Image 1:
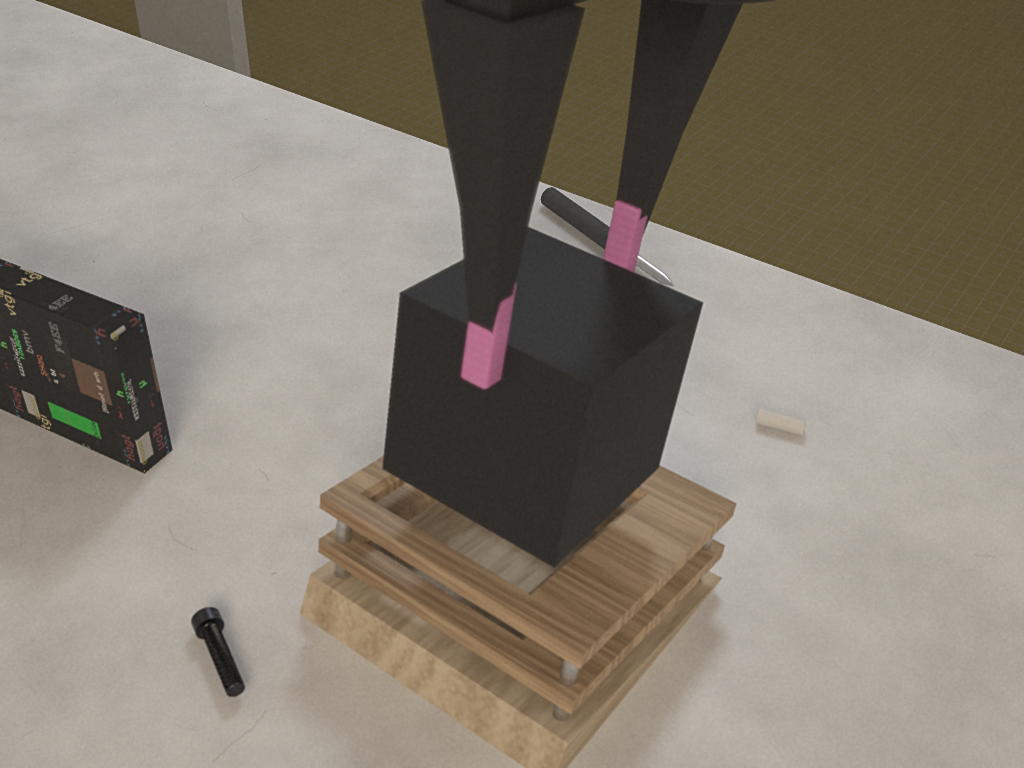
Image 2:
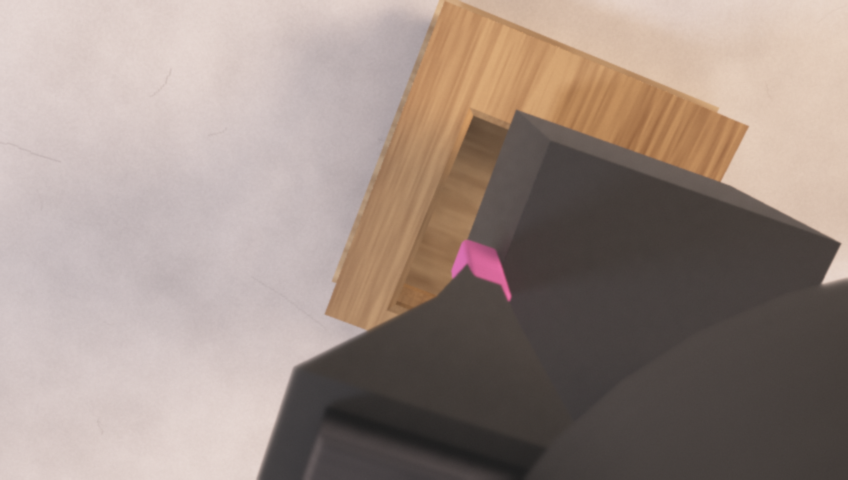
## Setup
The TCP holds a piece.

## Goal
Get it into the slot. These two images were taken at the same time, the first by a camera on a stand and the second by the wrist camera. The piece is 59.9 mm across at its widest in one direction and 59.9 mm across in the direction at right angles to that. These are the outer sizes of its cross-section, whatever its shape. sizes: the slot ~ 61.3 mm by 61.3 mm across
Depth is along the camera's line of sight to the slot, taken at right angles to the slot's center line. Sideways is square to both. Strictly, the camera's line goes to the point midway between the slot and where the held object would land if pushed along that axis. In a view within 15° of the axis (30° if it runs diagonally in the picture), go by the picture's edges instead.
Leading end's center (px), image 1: (524, 468)
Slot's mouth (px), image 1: (507, 493)
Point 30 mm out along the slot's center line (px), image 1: (518, 415)
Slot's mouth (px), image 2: (530, 252)
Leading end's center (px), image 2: (580, 253)
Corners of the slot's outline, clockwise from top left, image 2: (473, 116), (672, 195), (582, 377), (395, 306)
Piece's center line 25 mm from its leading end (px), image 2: (600, 281)
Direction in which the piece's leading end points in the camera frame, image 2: [0.00, -0.25, 0.97]
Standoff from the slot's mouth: 19 mm
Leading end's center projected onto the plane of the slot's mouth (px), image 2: (569, 232)
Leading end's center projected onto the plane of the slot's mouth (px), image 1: (516, 519)
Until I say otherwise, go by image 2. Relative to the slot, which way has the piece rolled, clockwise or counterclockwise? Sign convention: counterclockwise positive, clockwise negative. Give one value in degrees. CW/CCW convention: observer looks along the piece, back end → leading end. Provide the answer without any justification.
2.3
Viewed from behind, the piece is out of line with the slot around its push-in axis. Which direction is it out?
Counterclockwise
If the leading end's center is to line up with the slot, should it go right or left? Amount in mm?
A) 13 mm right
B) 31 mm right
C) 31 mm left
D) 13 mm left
D
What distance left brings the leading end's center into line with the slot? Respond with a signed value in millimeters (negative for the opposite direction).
13
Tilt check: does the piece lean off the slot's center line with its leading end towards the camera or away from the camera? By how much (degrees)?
1.2° away
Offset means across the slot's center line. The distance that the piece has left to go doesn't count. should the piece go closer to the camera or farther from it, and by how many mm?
farther from the camera, 1 mm
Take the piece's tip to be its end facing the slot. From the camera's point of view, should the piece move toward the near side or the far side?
Toward the far side.
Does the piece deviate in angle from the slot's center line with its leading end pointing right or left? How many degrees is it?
2.0° left
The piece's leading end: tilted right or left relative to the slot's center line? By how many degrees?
2.0° left
